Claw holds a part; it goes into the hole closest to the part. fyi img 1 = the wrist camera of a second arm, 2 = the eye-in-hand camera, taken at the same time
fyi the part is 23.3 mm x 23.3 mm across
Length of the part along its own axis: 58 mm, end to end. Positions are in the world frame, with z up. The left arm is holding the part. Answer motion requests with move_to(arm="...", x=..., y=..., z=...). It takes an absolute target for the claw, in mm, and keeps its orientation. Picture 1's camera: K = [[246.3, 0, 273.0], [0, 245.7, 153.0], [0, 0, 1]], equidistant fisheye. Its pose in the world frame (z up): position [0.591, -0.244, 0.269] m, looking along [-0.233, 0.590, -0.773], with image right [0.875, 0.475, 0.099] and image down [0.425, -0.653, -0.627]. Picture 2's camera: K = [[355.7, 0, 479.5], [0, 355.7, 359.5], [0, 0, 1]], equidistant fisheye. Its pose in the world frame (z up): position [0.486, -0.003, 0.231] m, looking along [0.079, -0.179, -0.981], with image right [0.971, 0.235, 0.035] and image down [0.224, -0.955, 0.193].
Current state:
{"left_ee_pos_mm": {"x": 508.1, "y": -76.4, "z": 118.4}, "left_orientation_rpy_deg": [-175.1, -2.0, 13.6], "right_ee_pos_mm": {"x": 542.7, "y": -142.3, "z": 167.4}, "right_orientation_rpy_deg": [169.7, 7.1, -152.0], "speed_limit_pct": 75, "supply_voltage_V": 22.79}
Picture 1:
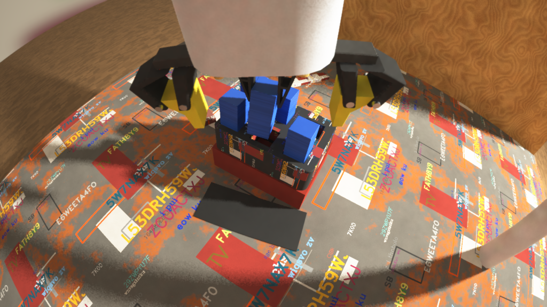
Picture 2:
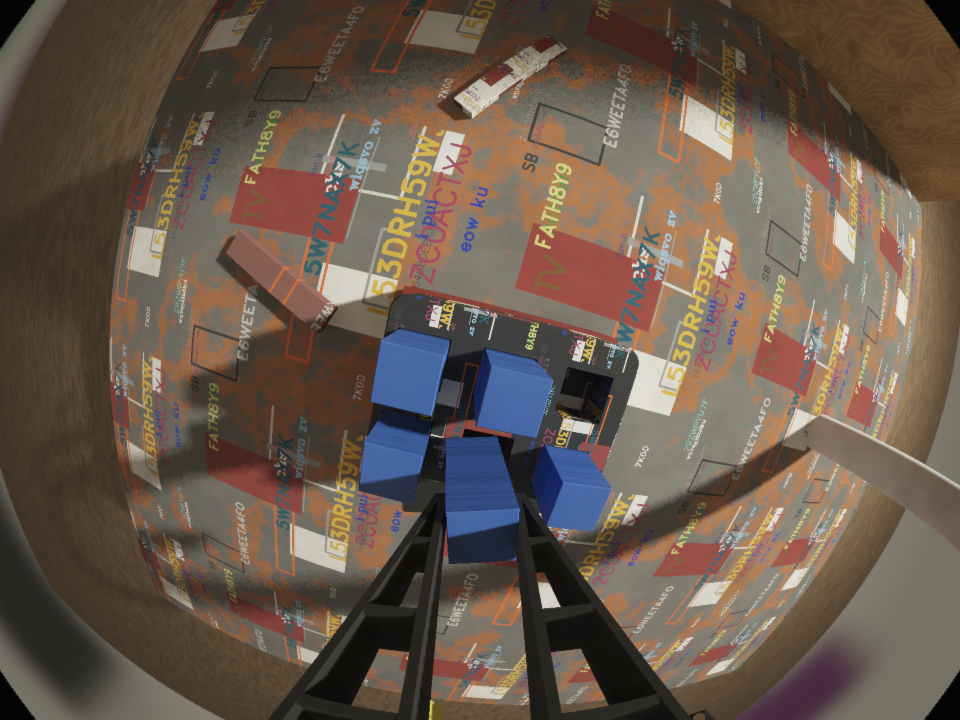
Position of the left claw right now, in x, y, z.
{"x": 508.1, "y": -76.4, "z": 118.4}
